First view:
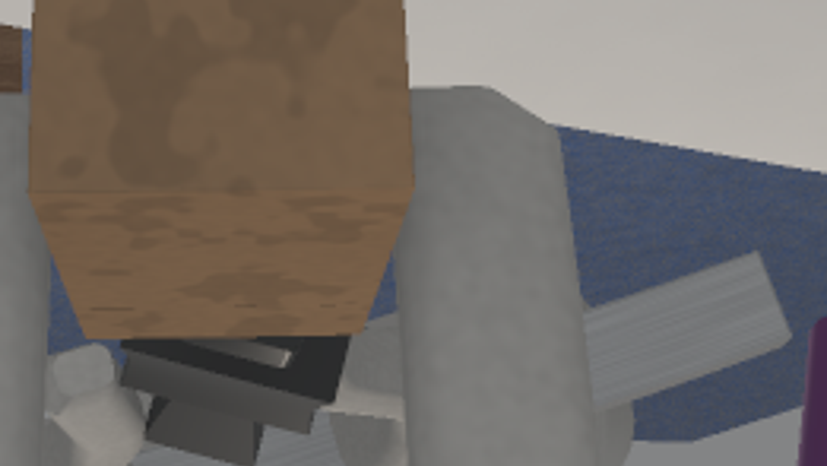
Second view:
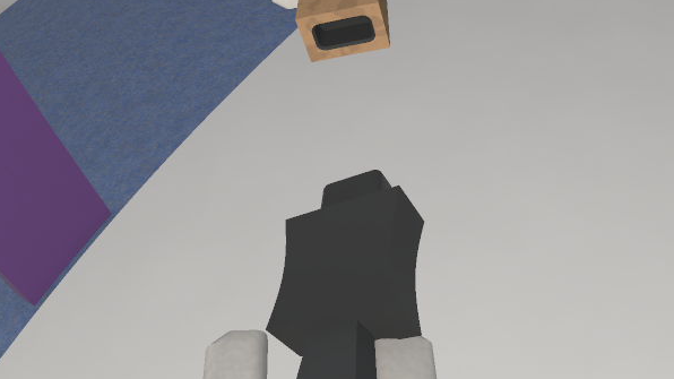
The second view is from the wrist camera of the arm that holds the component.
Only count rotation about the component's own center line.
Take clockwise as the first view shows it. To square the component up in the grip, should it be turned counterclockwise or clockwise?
counterclockwise
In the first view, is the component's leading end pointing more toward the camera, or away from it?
toward
